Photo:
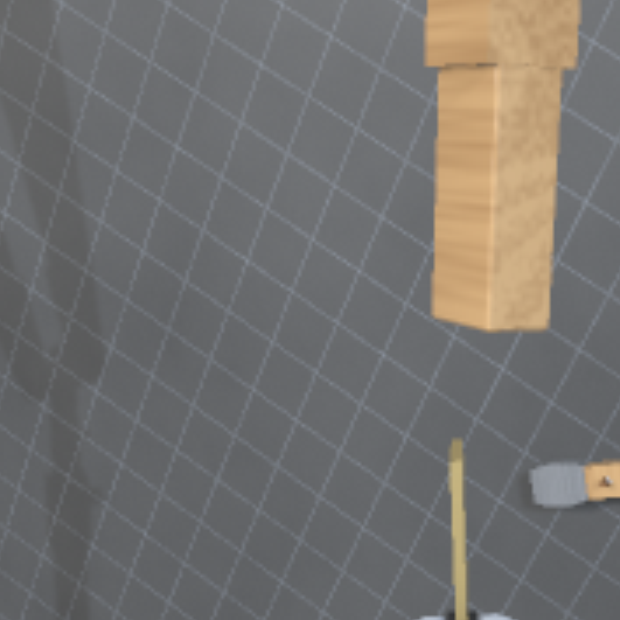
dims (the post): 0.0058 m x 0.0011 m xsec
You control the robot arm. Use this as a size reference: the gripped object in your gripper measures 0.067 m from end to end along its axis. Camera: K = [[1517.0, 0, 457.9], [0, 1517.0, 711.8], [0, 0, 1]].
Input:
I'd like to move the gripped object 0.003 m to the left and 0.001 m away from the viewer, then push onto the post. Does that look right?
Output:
Not yet. Tilt the gripped object's back end 3.8 degrees to the left and 9.5 degrees toward the viewer, pivoting on its leading end. Roll it 28.3 degrees clockwise, as seen from its back end. Then make that move, and push it straight on.
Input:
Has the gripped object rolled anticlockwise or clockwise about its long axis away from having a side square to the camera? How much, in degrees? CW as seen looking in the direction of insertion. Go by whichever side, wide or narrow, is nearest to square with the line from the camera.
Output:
anticlockwise, 28.5 degrees
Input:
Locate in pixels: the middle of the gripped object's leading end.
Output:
(489,324)
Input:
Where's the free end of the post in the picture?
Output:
(456,450)
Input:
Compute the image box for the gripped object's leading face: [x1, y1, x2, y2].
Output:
[430, 316, 550, 332]
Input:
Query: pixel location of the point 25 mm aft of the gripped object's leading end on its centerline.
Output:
(501,12)
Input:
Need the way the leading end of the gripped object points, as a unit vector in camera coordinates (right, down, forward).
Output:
[-0.03, 0.94, 0.35]
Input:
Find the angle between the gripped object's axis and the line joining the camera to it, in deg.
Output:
83.8 degrees
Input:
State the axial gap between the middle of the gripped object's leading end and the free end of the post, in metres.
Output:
0.012 m
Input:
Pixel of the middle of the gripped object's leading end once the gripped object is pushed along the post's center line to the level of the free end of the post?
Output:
(491,452)
